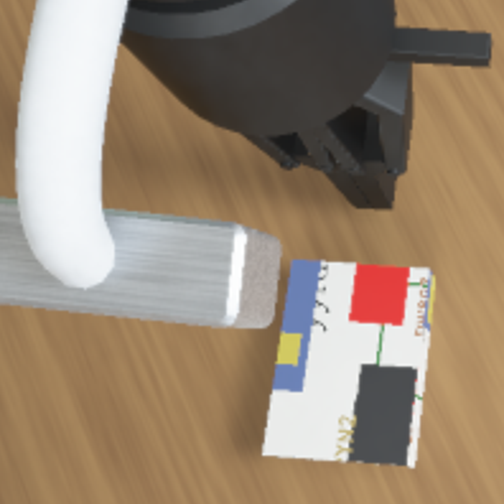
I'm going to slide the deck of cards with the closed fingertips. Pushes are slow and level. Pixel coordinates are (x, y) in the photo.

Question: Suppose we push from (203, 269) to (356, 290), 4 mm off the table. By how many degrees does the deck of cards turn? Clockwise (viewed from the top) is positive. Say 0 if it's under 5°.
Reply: 29
